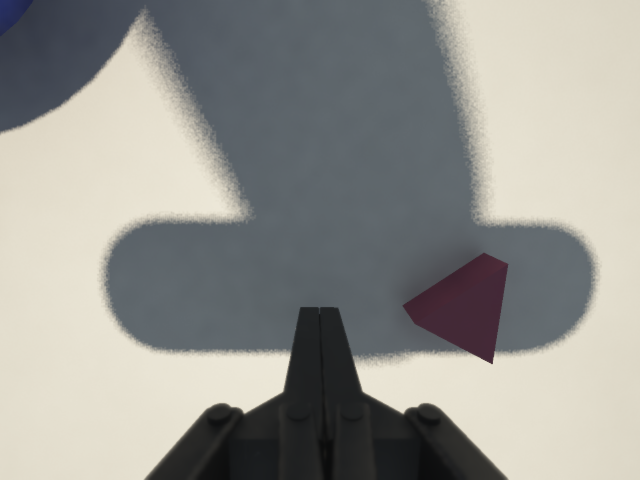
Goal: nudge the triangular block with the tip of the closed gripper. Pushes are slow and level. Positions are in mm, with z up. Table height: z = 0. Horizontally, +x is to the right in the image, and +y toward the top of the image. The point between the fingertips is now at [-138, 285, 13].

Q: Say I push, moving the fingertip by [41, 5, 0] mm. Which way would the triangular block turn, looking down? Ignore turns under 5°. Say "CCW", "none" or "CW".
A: none

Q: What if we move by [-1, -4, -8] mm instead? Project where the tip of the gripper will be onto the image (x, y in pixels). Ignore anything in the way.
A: [316, 332]

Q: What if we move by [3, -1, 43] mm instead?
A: [333, 416]

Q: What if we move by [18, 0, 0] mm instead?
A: [367, 331]
